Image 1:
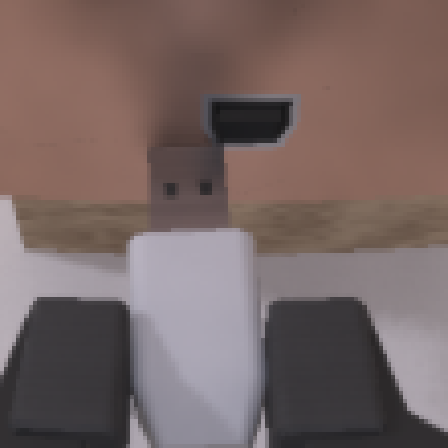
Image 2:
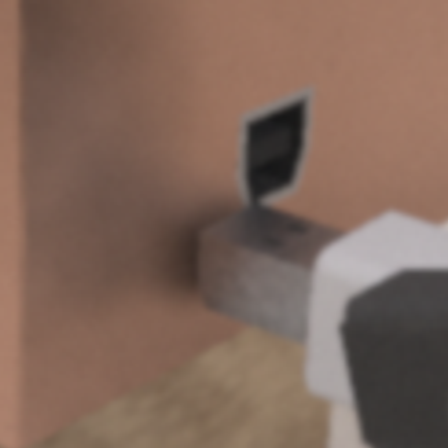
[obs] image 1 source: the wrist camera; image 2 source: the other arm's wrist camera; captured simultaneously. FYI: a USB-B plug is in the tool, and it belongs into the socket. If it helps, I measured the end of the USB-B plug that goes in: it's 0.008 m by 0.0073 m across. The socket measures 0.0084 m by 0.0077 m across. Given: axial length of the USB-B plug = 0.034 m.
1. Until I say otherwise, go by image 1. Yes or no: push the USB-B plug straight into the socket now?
No. Tilt the USB-B plug's back end 3 deg left, pivoting on its tip. Shift the USB-B plug 6.8 mm right and 7.1 mm toward the camera. Then slide it straight in.

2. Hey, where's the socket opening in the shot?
(250, 121)

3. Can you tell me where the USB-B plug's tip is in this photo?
(185, 163)

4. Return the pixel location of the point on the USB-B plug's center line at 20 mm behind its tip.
(195, 328)

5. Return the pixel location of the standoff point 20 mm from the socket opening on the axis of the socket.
(256, 290)

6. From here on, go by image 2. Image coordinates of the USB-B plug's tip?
(224, 256)

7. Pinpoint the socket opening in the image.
(274, 152)

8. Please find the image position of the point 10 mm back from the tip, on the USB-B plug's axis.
(326, 292)

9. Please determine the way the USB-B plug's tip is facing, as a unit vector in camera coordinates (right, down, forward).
[-0.82, -0.29, 0.49]

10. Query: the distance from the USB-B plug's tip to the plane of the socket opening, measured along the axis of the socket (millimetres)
0.4

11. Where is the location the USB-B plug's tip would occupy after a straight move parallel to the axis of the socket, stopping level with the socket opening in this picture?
(220, 254)

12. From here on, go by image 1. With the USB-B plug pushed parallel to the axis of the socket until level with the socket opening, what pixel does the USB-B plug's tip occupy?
(185, 161)
